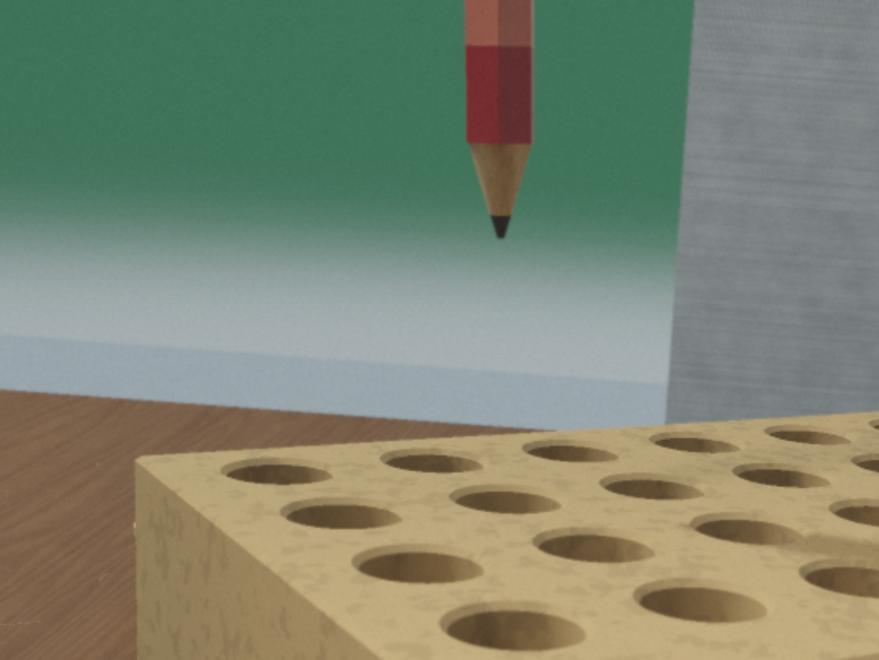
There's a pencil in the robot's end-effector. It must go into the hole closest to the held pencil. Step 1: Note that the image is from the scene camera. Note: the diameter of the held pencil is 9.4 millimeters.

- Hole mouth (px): x=509, y=498
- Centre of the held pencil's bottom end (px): x=500, y=238
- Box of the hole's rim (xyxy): [455, 485, 561, 512]
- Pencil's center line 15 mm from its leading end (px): x=500, y=119
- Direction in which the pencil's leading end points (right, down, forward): [-0.03, 0.96, 0.27]
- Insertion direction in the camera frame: [-0.07, 0.97, 0.24]
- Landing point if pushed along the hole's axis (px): x=489, y=500
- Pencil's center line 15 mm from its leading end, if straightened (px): x=506, y=119

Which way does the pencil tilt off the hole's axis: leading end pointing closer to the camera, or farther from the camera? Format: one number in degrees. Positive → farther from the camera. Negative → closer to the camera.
1.4

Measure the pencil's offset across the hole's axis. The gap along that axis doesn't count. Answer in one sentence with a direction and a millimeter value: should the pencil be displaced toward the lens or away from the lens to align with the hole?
It should be displaced 1.4 mm away from the lens.

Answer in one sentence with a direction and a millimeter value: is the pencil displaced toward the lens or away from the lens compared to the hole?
It is displaced 1.4 mm toward the lens.
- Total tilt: 3.2°
